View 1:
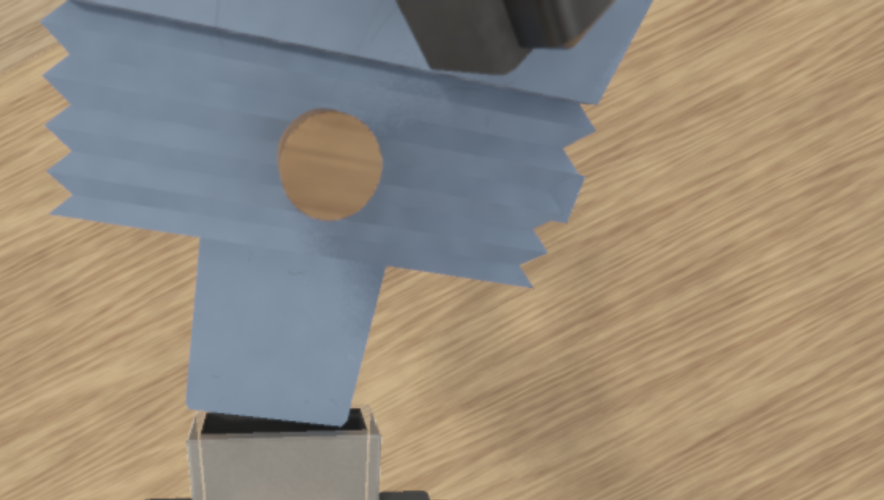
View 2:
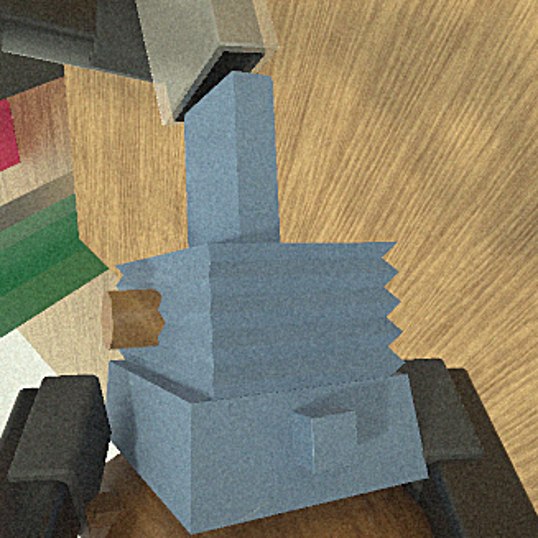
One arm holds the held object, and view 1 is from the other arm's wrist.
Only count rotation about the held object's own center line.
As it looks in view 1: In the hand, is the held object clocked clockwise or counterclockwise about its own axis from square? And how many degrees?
24° clockwise
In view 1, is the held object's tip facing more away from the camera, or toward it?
Away
